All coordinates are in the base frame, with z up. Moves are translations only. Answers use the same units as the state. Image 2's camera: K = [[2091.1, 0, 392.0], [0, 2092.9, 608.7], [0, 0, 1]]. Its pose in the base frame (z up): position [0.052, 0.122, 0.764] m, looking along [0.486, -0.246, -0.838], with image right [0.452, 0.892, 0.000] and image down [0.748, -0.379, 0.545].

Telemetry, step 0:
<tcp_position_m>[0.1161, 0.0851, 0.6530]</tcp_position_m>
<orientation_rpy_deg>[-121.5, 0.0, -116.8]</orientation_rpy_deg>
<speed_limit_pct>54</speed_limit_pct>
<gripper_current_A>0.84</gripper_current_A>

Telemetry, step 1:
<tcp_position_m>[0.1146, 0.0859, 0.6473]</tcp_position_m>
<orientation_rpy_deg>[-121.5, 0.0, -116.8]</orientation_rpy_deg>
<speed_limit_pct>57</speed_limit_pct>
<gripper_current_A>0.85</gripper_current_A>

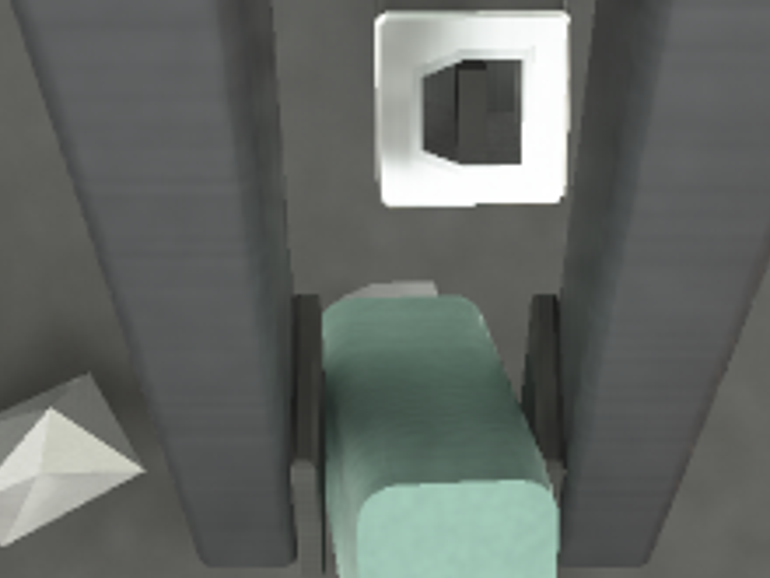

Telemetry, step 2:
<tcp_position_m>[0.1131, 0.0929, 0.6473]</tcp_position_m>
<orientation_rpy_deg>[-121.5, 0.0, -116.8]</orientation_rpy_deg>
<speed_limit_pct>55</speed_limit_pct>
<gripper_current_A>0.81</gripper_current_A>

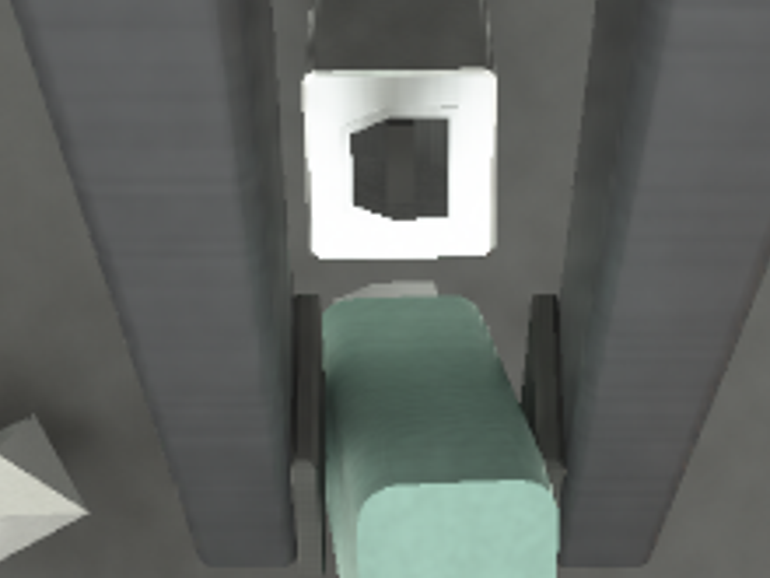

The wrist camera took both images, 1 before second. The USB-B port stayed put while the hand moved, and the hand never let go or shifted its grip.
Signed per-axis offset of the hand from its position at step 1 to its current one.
[-0.0015, 0.0070, 0.0000]
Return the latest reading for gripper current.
0.81 A
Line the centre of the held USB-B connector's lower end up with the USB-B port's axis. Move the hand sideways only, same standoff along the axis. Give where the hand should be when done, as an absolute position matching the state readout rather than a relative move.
[0.1083, 0.0968, 0.6473]
